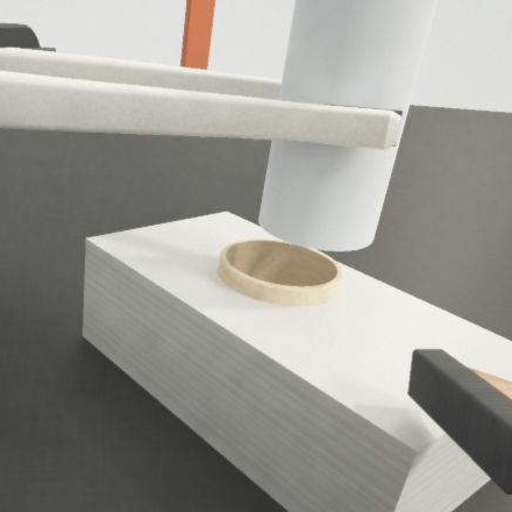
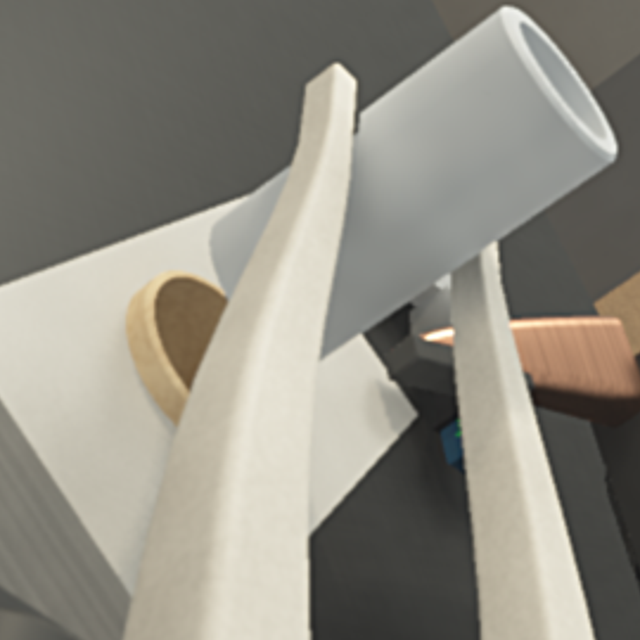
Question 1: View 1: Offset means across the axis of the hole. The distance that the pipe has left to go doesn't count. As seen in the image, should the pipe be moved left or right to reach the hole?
Left
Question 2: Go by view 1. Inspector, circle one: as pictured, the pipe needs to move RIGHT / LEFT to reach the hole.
Left
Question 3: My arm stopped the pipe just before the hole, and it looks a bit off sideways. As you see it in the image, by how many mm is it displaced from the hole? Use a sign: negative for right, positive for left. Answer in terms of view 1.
-6.3 mm
